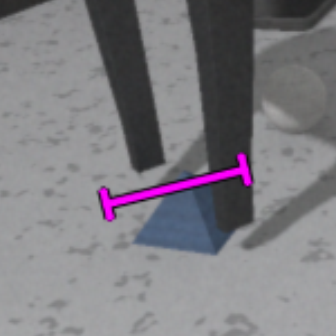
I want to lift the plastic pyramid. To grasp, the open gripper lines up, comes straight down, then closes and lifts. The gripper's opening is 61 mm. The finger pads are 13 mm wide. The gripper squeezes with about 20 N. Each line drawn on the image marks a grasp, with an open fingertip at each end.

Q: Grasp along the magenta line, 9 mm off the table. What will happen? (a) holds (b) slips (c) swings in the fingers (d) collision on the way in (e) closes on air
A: b
